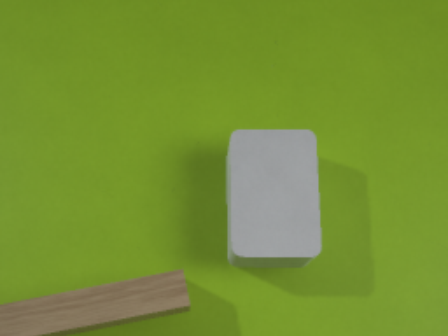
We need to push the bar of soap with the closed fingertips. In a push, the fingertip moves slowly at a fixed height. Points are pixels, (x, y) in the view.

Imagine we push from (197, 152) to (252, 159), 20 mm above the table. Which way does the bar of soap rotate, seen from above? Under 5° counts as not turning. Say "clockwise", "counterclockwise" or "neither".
clockwise

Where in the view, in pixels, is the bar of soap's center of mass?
(270, 199)
